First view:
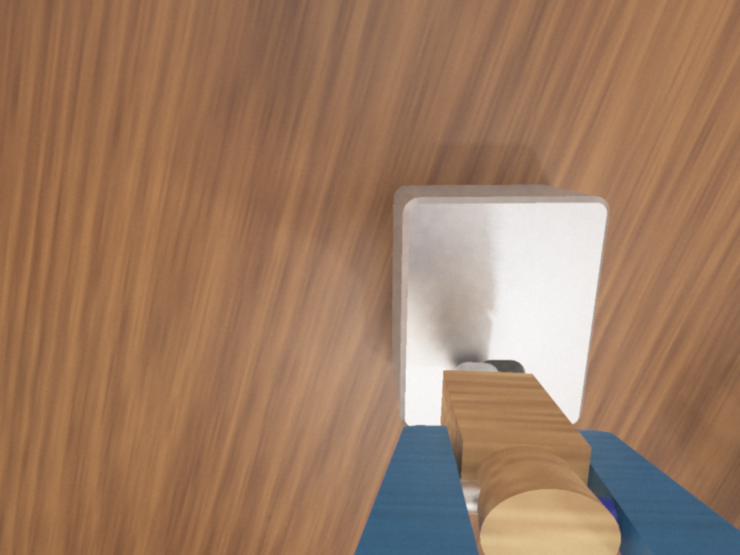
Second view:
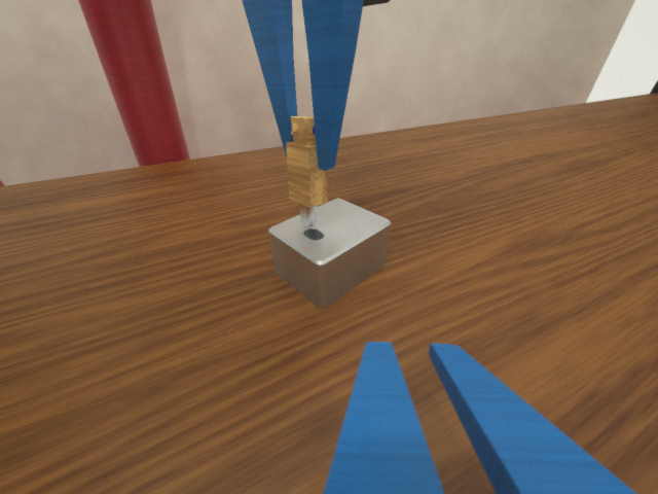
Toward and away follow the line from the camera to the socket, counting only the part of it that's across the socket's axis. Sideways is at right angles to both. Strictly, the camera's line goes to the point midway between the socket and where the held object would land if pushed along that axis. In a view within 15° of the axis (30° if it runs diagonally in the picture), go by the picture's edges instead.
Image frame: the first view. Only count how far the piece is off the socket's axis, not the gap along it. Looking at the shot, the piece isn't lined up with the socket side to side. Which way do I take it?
Right

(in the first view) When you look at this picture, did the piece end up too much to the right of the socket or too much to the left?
left

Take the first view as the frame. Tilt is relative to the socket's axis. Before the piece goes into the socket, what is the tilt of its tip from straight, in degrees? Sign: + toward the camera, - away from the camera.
-8°

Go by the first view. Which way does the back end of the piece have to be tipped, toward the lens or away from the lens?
Away from the lens

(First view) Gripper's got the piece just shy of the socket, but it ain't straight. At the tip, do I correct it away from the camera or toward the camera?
Toward

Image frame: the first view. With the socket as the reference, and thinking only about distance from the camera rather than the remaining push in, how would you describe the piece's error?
Closer to the camera than the target
